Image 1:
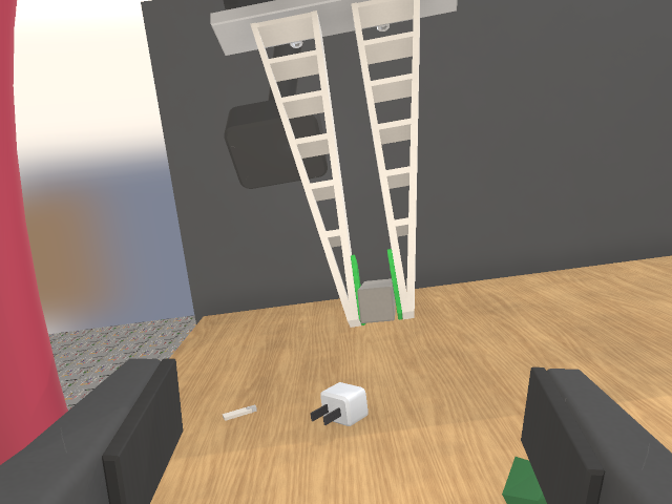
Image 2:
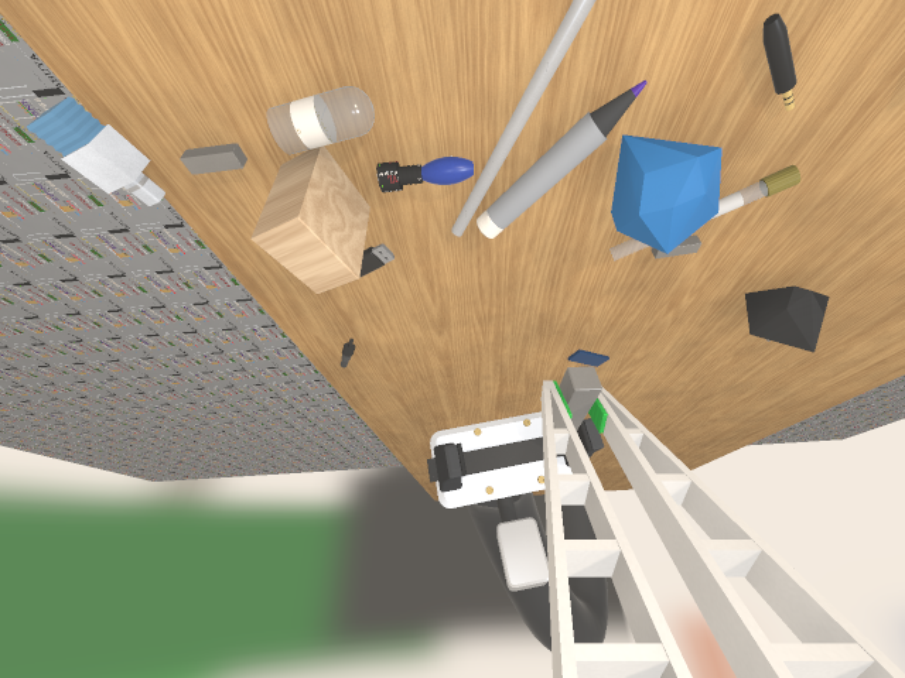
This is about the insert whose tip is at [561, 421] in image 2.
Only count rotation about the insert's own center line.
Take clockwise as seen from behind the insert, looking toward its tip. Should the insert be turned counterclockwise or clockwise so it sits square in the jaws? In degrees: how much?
Clockwise, 3°
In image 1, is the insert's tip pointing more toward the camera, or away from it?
Toward
